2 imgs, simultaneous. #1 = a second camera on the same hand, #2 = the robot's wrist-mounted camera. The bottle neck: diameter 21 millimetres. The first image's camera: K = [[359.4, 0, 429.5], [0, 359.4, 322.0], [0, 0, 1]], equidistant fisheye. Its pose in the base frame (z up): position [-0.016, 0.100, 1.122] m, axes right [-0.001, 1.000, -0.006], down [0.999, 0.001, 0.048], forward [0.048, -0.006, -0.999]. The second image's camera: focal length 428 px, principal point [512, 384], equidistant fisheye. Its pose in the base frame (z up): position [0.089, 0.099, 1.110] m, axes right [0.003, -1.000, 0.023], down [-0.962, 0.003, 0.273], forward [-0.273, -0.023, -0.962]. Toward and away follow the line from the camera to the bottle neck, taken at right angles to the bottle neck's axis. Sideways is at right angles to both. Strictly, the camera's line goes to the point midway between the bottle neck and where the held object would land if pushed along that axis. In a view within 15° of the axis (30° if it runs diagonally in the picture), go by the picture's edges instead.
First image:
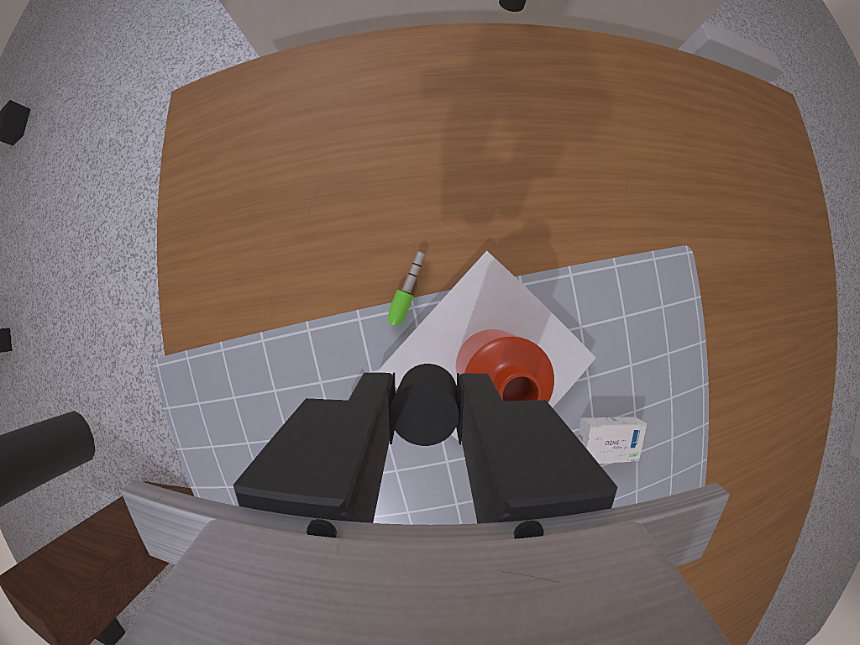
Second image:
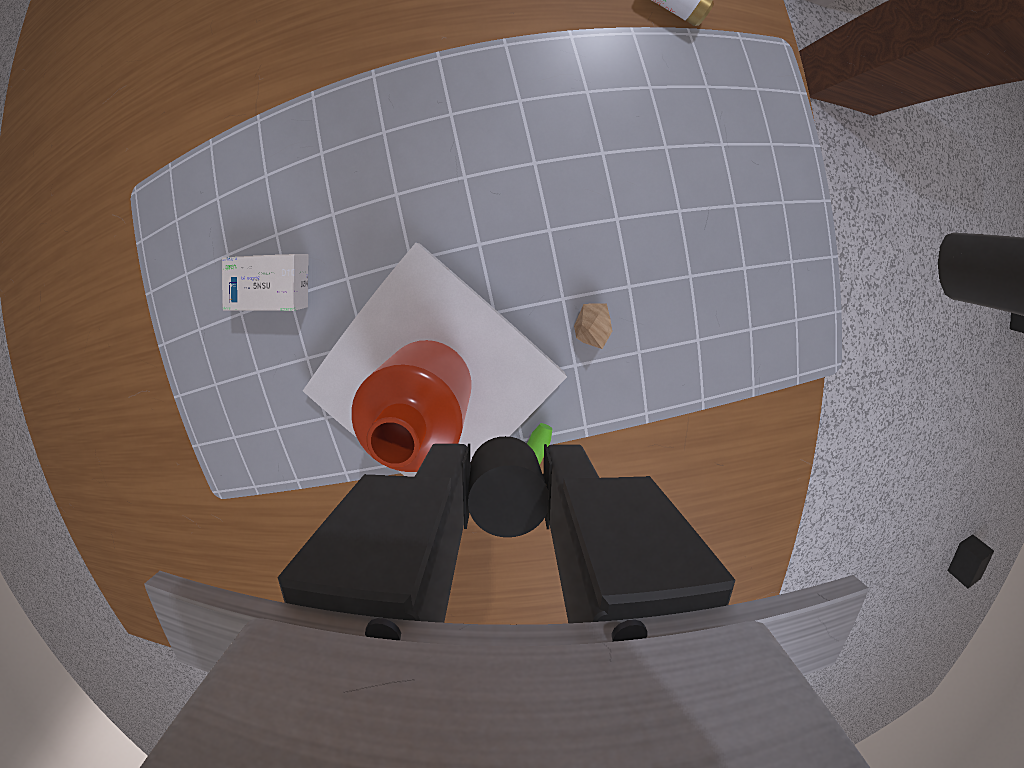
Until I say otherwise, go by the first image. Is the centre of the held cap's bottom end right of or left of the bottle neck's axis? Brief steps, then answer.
Leading end at [428, 391], bottle neck at [520, 394]
Gap along the axis ≈ 10.3 mm
Pushed straight on, it lands at [428, 385]
Its miss has a component of 78.9 px left
Scale that way ≈ 2.22 px/mm
Offset = 78.9 / 2.22 = 35.5 mm
Answer: Left
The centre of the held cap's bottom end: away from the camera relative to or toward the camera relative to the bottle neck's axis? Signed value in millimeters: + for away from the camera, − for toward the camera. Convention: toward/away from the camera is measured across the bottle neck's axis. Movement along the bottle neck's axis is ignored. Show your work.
The first image: leading end at [428, 391], bottle neck at [520, 394]
The second image: leading end at [504, 468], bottle neck at [392, 443]
Let g be the gap along the axis, d the offset away from the first image's camera, and s the offset to the right in the first image
s ≈ -35.6 mm
In the first image it looks -27.8 mm out along the axis: 0.34 g + 0.89 d + 0.29 s = -27.8
In the second image it looks -11.9 mm out along the axis: 0.47 g - 0.44 d + 0.77 s = -11.9
Solving: g = 10.8 mm, d = -23.8 mm
Answer: -23.8
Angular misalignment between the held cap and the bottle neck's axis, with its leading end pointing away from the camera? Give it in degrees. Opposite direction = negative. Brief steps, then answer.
Leading end at [428, 391]
20 mm back along its center line: [425, 408]
If it were straight, that would be at [427, 404]
The difference has a component of 2.7 px away from the camera
At about 2.64 px/mm, that's 2.7 / 2.64 = 1.0 mm
Its tail end leans asin(1.0 / 20) = 3° that way, so its leading end points toward the camera
Answer: -3
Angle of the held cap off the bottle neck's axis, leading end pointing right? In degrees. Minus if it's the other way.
4
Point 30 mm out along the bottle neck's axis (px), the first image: [539, 413]
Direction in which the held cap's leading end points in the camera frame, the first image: [0.05, -0.13, 0.99]
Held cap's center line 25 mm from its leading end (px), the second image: [508, 500]
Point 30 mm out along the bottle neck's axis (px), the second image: [370, 481]
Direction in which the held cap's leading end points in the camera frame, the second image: [-0.07, -0.19, 0.98]
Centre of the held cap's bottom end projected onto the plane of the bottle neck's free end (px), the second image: [504, 455]
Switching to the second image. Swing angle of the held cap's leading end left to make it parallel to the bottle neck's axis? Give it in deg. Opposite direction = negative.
-1
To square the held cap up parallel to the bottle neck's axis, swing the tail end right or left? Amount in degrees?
Left, 1°
